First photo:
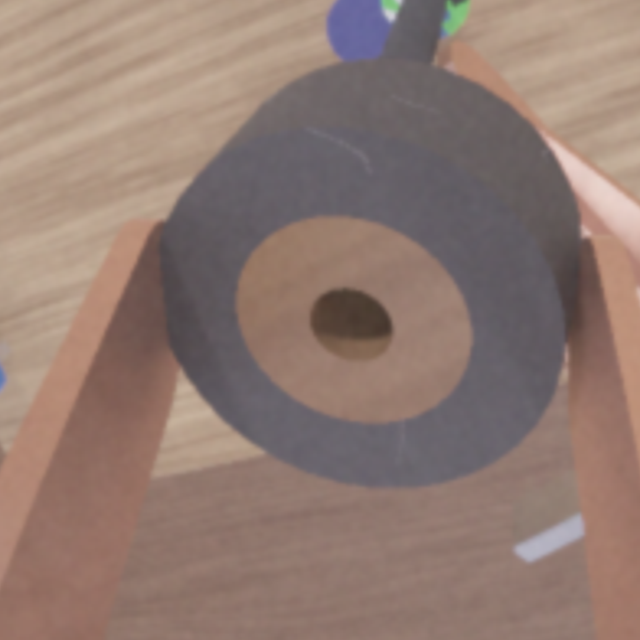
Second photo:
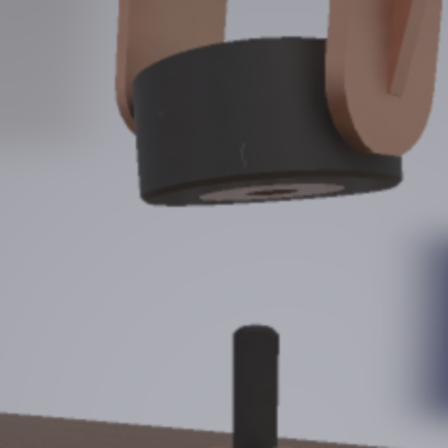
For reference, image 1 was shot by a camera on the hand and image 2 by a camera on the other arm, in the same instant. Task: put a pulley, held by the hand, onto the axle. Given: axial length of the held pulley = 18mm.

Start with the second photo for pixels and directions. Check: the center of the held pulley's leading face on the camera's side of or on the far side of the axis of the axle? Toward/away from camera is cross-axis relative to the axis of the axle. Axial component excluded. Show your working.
The second photo: leading end at [271, 192], axle at [255, 328]
The first photo: leading end at [397, 232], axle at [383, 133]
Let g be the gap along the axis, d the offset away from the second photo's camera, and s the offset to the right in the second photo
s ≈ 2.2 mm
In the second photo it looks 20.9 mm out along the axis: 0.98 g + 0.2 d = 20.9
In the first photo it looks 4.6 mm across the axis (right is positive): -0.85 d + 0.53 s = 4.6
Solving: g = 22.2 mm, d = -4.0 mm
Answer: Camera's side
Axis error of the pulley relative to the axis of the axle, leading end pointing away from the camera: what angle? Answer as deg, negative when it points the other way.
-5
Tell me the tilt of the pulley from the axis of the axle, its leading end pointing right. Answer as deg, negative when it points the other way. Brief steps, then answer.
Leading end at [271, 192]
10 mm back along its center line: [267, 129]
If it were straight, that would be at [273, 128]
The difference has a component of 5.7 px left
At about 6.66 px/mm, that's 5.7 / 6.66 = 0.9 mm
Its back end leans asin(0.9 / 10) = 5° that way, so its leading end points right
Answer: 5
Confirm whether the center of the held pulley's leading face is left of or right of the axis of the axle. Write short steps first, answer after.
Leading end at [271, 192], axle at [255, 328]
Gap along the axis ≈ 22.2 mm
Pushed straight on, it lands at [269, 333]
Its miss has a component of 13.7 px right
Scale that way ≈ 6.23 px/mm
Offset = 13.7 / 6.23 = 2.2 mm
Answer: Right
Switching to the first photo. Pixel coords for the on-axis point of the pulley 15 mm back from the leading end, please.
[360, 306]
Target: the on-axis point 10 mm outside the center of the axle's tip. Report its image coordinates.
[372, 168]
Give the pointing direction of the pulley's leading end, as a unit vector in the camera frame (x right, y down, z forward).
[0.20, -0.50, 0.84]
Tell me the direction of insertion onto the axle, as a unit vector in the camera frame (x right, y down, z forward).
[0.08, -0.51, 0.85]
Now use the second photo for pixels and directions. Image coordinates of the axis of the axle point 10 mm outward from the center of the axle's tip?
[256, 267]
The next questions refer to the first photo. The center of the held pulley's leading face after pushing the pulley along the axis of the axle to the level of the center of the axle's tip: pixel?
[418, 145]
